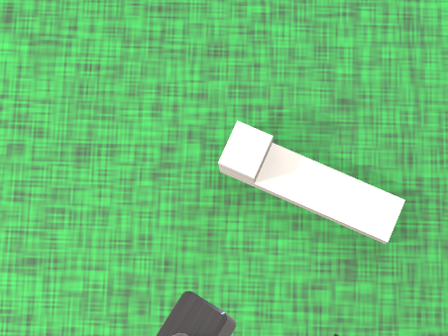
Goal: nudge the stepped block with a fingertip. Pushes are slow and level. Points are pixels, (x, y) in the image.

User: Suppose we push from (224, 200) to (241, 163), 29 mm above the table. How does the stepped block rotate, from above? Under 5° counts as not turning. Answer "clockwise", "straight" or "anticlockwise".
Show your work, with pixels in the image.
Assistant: In the image, it goes mostly up.
The center of mass is at (294, 177).
The push's line passes left of the center of mass.
Pushing up, left of the center of mass, turns it clockwise.
Answer: clockwise
